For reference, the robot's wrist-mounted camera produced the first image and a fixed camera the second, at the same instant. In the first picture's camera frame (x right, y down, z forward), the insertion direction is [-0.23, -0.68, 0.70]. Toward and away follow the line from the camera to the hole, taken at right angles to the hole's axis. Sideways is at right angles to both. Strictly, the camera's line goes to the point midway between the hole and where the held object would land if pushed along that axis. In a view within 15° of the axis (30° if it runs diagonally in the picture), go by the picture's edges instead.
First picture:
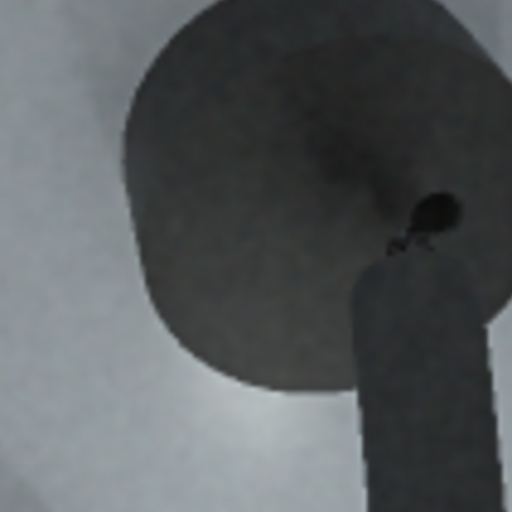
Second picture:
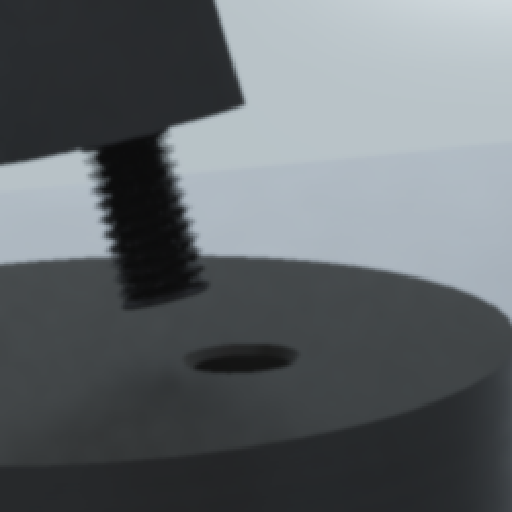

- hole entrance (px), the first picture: (437, 216)
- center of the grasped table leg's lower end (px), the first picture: (410, 245)
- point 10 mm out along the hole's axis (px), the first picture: (452, 242)
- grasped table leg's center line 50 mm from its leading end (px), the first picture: (428, 422)
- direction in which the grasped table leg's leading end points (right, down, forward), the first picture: [0.01, -0.73, 0.68]
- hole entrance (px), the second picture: (241, 358)
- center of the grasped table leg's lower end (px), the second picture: (166, 298)
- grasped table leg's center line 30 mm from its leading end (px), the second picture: (94, 22)
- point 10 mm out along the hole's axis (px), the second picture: (238, 265)
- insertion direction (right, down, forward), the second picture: [0.00, 0.98, 0.17]
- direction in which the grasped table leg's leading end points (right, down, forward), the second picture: [0.23, 0.97, 0.10]
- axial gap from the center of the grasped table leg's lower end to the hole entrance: 6.1 mm
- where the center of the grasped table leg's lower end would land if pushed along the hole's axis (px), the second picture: (168, 354)
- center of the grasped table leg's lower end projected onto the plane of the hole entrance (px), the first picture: (401, 229)

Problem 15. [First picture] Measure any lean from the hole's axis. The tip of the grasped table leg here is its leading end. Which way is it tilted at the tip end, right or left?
right

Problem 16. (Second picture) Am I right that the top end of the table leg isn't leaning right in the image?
Yes

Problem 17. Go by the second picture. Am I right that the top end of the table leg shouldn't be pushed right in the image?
No

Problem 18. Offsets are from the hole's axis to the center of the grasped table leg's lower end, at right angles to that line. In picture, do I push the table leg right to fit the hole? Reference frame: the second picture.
Yes
